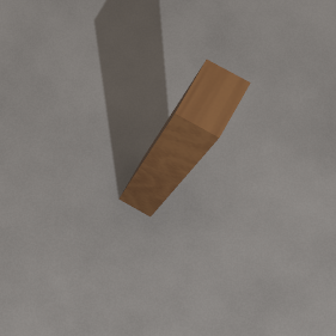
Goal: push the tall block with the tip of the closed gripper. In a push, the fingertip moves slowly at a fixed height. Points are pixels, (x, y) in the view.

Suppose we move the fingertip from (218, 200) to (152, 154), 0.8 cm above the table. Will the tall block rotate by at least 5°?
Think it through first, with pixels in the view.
In the view, it goes mostly left.
The center of mass is at (174, 150). Projected to the push's height, it's at (150, 182).
The push's line passes above the center of mass.
Pushing left, above the center of mass, turns it counterclockwise.
Answer: Yes.
